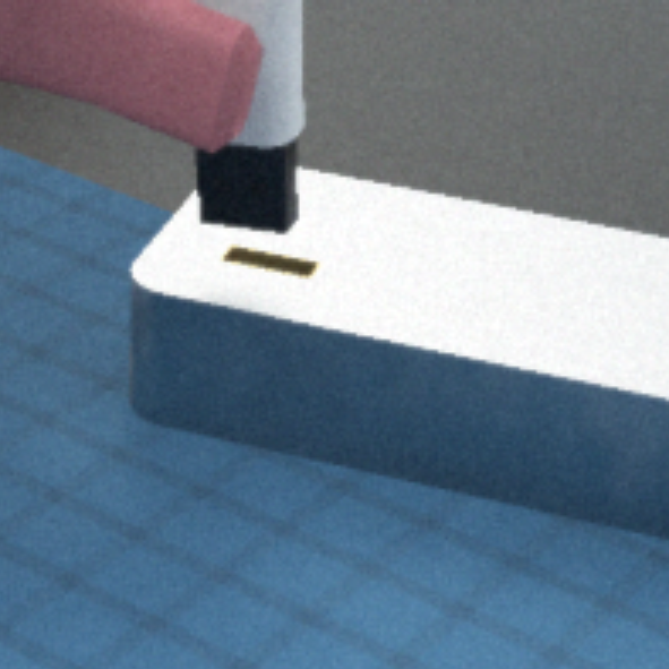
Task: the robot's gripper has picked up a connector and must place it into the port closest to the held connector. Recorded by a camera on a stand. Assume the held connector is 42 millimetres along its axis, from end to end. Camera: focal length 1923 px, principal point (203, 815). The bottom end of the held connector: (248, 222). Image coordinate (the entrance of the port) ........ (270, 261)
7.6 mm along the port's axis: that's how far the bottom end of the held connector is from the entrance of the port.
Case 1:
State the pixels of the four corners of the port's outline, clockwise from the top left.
(232, 245), (320, 263), (309, 278), (221, 260)
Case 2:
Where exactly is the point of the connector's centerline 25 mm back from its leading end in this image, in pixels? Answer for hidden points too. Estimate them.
(241, 23)
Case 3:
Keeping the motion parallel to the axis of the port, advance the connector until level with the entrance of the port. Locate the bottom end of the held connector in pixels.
(245, 277)
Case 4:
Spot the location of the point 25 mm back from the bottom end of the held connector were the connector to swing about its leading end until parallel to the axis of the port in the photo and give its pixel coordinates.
(261, 22)
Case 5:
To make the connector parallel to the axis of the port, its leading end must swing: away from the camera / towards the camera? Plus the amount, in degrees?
Towards, 1.2°
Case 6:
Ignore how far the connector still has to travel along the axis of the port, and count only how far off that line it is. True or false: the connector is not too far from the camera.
True
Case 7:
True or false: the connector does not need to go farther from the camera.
False
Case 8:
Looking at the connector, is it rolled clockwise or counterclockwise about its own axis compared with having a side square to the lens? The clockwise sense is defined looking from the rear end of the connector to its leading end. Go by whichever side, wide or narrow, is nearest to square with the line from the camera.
Clockwise
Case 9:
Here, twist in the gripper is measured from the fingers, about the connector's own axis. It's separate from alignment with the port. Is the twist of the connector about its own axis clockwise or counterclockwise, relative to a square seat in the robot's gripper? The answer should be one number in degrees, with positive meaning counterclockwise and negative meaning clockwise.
0.0
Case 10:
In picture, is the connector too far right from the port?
No
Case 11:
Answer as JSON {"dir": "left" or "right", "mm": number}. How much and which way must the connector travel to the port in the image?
{"dir": "right", "mm": 3.2}
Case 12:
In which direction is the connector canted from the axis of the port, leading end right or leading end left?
Right
